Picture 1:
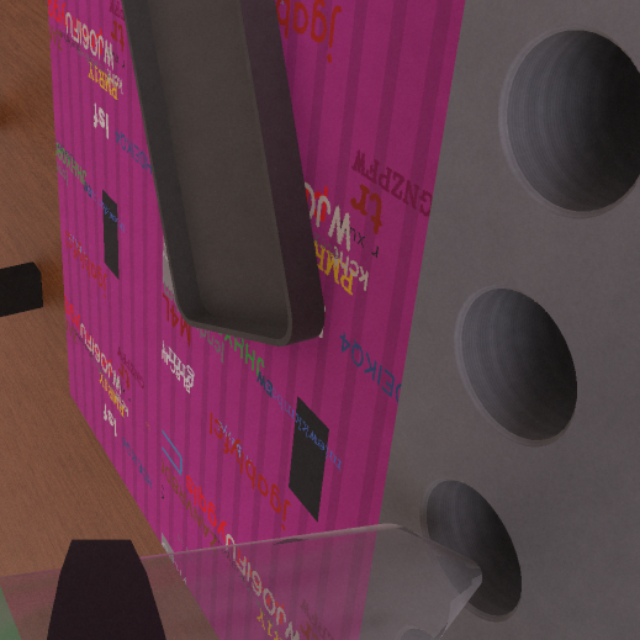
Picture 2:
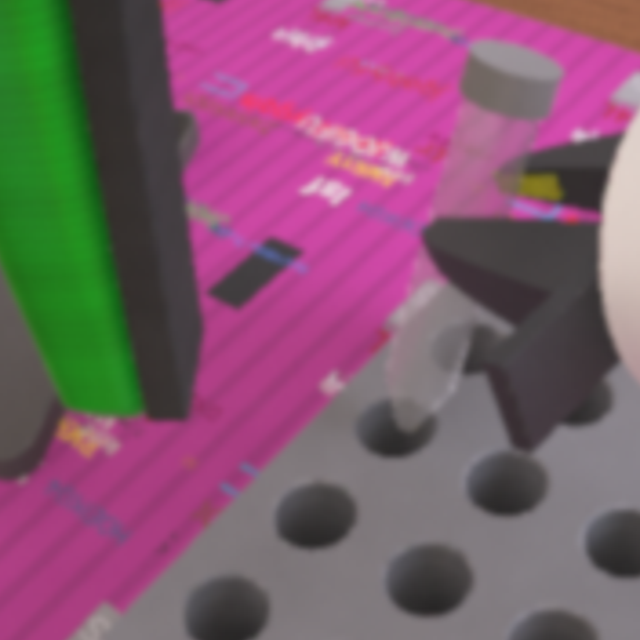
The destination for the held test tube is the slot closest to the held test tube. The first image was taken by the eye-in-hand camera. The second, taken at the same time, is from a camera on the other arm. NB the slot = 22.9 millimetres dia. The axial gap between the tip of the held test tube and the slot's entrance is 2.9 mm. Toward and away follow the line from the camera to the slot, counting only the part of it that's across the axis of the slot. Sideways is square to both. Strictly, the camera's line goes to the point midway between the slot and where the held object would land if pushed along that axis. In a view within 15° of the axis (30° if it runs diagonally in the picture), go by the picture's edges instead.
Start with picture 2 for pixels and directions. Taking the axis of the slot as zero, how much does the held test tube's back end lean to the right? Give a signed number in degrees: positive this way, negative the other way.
18

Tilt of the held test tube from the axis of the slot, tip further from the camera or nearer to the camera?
Nearer

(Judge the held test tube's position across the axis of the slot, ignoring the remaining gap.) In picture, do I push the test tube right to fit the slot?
No

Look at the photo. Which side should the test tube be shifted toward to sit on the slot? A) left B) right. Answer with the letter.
A

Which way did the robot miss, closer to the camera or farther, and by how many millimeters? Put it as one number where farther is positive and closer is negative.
-3.1 mm

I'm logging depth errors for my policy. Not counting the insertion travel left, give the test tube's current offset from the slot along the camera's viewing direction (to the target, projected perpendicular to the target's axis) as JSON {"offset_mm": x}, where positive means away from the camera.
{"offset_mm": -3.1}
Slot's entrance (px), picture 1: [467, 548]
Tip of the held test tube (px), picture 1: [469, 573]
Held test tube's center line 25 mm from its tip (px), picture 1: [362, 593]
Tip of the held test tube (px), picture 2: [405, 426]
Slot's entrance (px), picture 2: [395, 425]
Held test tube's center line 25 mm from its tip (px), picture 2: [427, 355]
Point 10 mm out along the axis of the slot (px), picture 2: [393, 402]
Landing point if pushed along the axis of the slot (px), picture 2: [406, 432]
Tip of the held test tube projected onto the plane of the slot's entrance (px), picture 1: [484, 568]

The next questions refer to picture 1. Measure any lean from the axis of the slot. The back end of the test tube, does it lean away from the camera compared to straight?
No

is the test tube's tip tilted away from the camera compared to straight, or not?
yes
